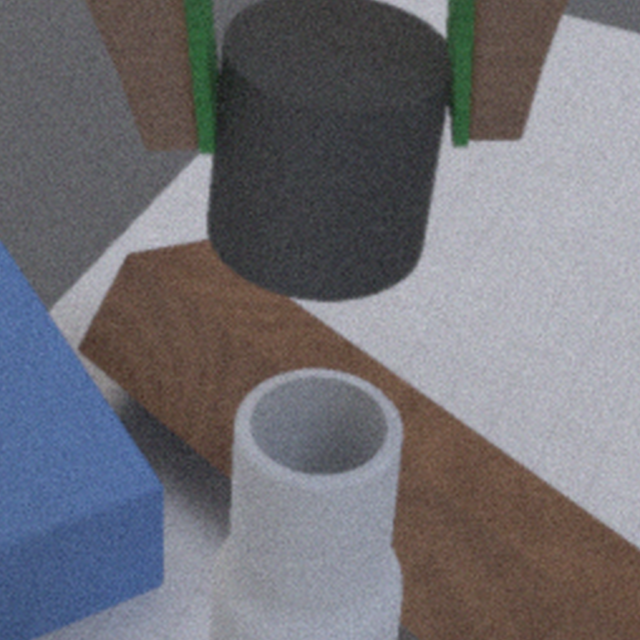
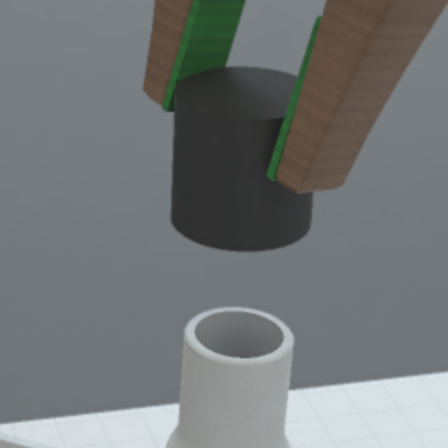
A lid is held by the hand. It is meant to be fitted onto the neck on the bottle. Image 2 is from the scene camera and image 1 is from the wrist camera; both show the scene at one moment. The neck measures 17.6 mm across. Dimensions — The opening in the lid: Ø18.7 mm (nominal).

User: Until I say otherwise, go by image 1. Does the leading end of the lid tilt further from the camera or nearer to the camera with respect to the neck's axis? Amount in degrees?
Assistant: 0°

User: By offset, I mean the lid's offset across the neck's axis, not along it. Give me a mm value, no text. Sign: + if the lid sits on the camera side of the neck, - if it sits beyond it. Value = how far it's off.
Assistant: -3.3

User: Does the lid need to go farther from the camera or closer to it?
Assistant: Closer to the camera, by 3.3 mm.

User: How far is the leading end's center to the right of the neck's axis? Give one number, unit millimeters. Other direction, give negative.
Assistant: -1.7

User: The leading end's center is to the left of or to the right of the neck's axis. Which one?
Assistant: left
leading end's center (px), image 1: [315, 232]
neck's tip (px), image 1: [318, 424]
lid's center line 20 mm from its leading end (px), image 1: [337, 61]
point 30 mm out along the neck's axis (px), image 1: [336, 188]
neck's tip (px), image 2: [239, 334]
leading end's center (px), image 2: [240, 221]
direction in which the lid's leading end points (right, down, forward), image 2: [-0.04, 0.93, 0.36]
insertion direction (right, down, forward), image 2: [-0.07, 0.92, 0.40]
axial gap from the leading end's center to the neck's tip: 22.1 mm
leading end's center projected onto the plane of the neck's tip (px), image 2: [230, 344]
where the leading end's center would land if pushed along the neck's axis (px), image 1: [304, 400]

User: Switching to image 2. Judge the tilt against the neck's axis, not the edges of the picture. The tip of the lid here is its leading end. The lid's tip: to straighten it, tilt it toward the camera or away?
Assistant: Away, by 2°.

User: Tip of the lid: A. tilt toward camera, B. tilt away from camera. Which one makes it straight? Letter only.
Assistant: B
